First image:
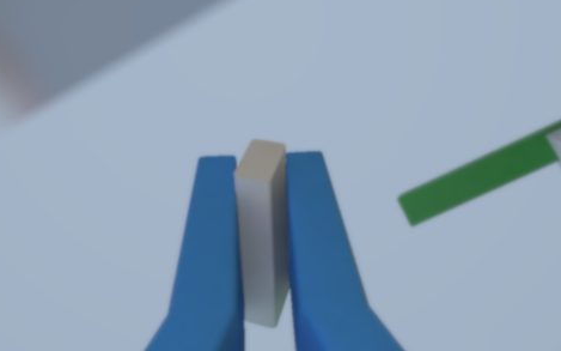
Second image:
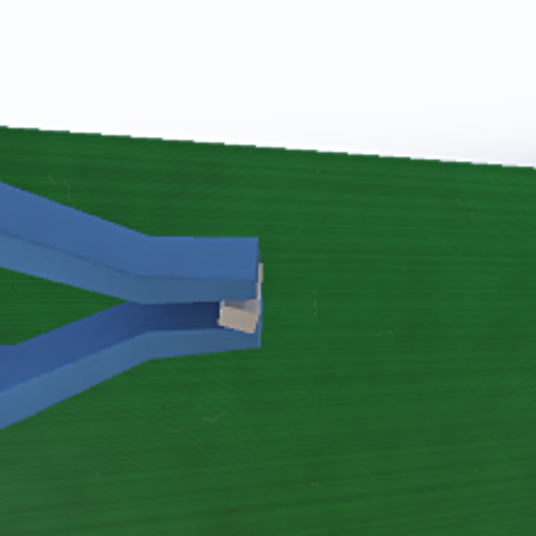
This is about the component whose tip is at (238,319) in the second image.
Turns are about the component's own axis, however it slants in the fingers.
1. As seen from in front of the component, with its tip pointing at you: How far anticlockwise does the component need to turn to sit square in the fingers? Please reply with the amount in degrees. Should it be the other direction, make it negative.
19.4

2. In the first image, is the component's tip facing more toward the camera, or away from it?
toward

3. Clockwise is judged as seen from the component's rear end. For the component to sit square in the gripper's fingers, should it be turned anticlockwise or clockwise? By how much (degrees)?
clockwise, 19.4°
